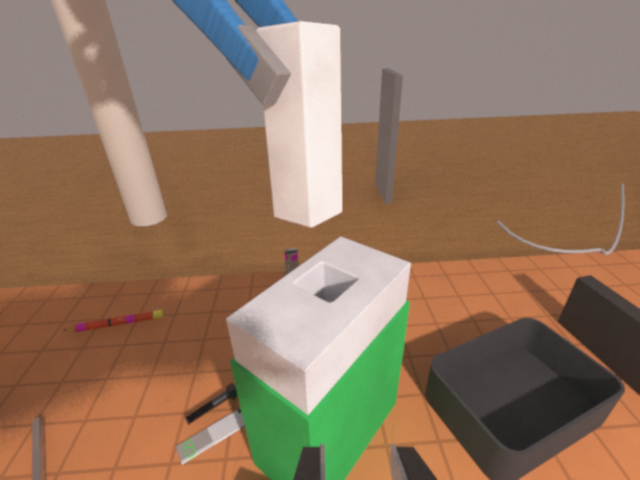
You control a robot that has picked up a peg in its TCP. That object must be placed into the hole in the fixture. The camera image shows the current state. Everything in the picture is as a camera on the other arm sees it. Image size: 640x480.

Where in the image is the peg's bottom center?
[308, 215]
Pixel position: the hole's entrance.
[326, 280]
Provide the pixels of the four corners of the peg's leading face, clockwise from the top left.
[276, 217], [306, 204], [340, 213], [311, 227]
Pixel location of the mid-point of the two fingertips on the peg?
[304, 87]
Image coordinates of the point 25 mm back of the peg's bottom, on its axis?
[306, 171]
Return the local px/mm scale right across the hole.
1.6
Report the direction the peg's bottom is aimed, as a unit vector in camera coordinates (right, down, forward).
[0.04, 0.90, 0.43]
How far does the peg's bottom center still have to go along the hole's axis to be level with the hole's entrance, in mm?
44.4 mm
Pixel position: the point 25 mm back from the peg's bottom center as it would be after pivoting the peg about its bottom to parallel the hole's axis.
[306, 173]
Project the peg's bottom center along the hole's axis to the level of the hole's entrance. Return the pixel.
[311, 278]
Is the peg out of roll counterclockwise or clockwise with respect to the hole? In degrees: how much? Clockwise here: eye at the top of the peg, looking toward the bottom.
0°
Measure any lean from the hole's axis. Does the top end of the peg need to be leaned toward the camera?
Yes
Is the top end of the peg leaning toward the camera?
No
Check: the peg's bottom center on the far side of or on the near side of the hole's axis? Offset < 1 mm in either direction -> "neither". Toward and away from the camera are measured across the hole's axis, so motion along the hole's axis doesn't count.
far side
